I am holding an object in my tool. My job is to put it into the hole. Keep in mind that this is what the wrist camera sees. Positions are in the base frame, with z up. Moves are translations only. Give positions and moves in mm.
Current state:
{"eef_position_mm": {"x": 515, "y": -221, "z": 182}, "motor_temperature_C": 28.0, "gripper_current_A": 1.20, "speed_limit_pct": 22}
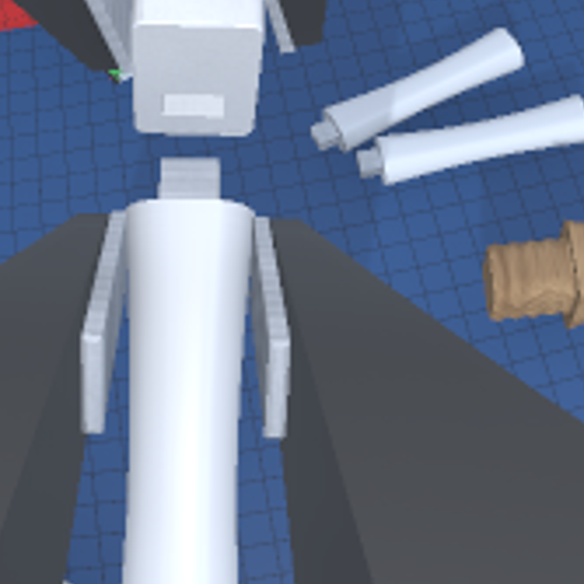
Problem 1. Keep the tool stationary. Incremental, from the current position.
{"x": 0, "y": 0, "z": 0}
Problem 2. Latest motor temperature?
28.0 C
